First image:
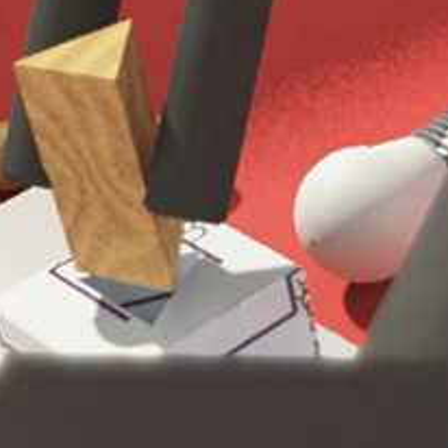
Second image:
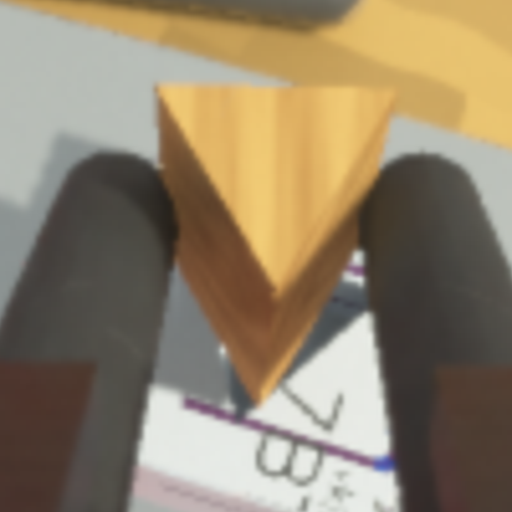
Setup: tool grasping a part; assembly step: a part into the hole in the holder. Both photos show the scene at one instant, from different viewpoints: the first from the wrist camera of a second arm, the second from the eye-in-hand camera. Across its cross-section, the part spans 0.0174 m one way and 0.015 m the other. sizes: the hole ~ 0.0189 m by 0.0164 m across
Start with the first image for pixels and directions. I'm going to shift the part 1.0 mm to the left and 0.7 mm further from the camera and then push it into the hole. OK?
Not yet. Turn the part 18° clockwise, as seen from its tail end. Then make that move, and push it straight in.
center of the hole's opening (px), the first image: (143, 284)
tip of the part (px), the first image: (144, 262)
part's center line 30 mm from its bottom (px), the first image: (93, 78)
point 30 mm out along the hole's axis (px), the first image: (96, 106)
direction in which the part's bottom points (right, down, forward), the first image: [0.12, 0.83, 0.54]
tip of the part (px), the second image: (261, 302)
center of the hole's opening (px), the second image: (274, 315)
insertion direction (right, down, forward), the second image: [0.09, 0.35, 0.93]
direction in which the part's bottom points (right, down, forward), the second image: [0.06, 0.34, 0.94]
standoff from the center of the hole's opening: 4.1 mm
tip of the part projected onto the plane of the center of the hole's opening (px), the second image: (261, 316)
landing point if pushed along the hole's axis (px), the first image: (150, 285)
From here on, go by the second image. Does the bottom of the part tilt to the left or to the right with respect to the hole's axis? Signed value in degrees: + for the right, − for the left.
-2
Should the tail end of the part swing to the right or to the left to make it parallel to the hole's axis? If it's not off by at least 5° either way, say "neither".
neither
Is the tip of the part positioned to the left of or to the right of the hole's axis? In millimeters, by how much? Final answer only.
left, 1.2 mm
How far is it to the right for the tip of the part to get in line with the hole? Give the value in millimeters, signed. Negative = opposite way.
1.2
